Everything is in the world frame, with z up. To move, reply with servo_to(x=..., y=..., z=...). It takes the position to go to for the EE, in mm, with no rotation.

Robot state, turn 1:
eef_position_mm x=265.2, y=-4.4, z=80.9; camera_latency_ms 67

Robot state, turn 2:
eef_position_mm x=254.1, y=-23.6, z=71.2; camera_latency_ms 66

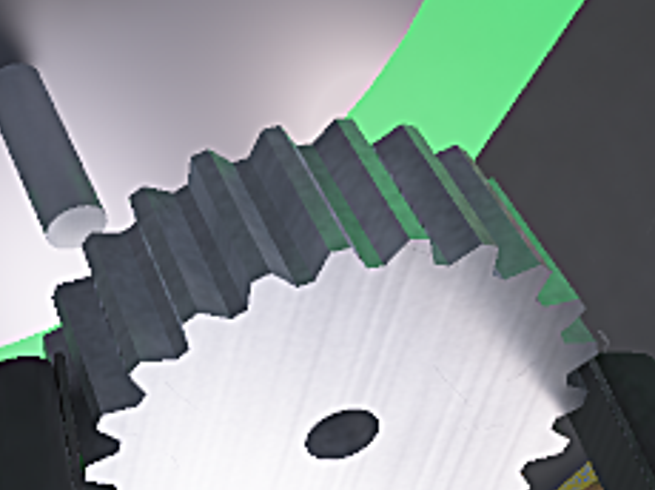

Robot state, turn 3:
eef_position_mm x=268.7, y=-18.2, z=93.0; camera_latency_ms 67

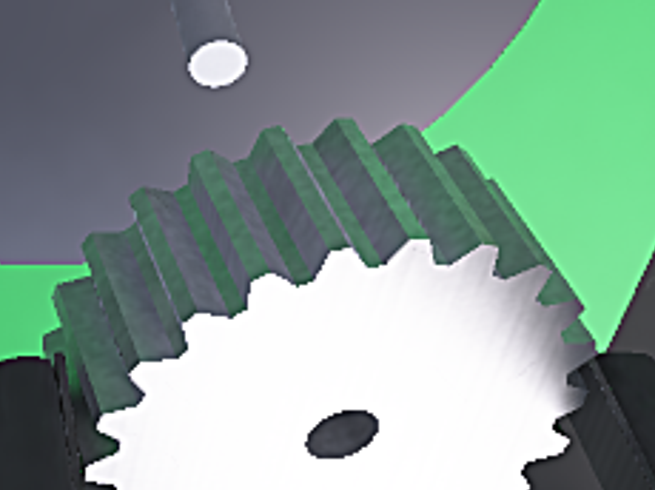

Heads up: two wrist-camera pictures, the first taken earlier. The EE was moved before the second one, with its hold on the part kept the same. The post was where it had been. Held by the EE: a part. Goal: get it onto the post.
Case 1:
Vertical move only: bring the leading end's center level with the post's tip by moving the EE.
servo_to(x=268.7, y=-18.2, z=60.6)
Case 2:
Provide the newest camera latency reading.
67 ms
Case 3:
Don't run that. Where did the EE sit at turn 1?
x=265.2, y=-4.4, z=80.9
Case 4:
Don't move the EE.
servo_to(x=268.7, y=-18.2, z=93.0)
